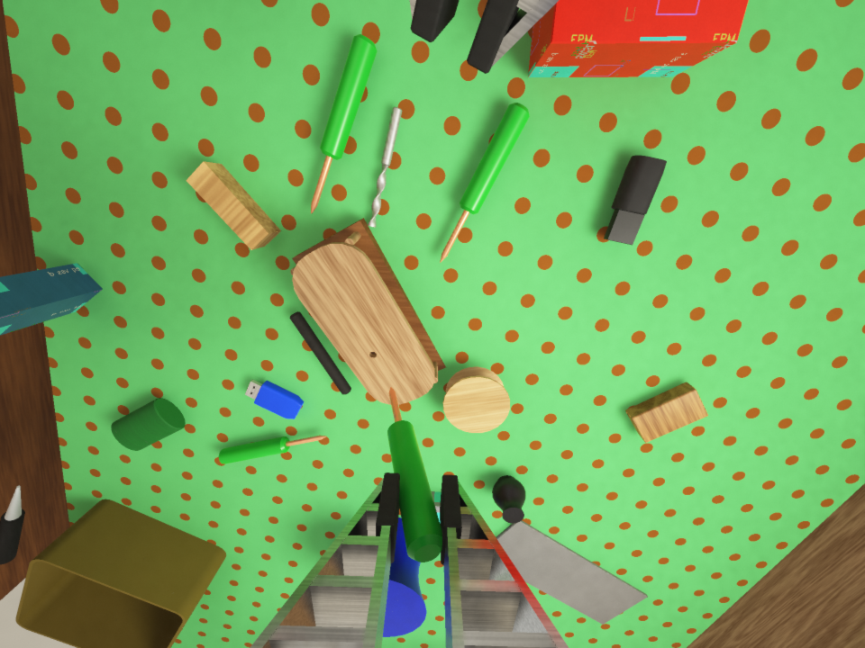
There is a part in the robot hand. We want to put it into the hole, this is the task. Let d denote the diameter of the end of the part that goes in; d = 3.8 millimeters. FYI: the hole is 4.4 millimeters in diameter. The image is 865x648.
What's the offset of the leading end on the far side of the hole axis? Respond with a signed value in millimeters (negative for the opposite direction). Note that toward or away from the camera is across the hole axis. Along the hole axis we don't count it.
1

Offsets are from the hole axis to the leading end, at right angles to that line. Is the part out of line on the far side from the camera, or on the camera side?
On the far side from the camera, 1 mm.

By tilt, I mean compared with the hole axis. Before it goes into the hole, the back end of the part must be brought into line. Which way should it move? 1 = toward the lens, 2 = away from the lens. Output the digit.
2

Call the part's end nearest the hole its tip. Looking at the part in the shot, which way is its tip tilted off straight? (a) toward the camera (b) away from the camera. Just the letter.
b

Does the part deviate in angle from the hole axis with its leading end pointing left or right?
Left

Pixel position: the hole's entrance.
[372, 354]

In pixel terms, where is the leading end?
[390, 387]

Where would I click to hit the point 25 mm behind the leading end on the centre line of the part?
[397, 415]

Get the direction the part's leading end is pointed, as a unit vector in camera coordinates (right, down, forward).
[-0.24, -0.40, 0.89]

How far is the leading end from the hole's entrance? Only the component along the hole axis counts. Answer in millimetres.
26 mm

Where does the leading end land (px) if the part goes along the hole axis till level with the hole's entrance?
[395, 362]

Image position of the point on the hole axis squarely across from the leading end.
[364, 379]

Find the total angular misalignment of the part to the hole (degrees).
14
